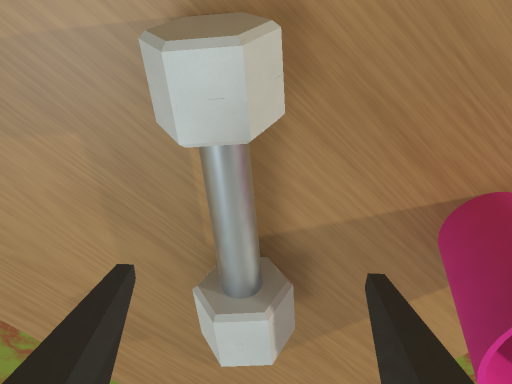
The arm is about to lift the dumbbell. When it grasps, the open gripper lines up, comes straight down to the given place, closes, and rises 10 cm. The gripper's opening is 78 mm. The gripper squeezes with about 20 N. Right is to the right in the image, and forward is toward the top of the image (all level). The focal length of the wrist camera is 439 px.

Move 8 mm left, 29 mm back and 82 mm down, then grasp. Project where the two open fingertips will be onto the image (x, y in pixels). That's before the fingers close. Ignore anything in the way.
(166, 205) and (313, 211)

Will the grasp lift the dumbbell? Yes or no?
Yes

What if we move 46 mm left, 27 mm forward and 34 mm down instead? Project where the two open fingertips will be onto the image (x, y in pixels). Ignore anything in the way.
(21, 152) and (232, 160)

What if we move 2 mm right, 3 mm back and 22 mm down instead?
(156, 238) and (359, 245)
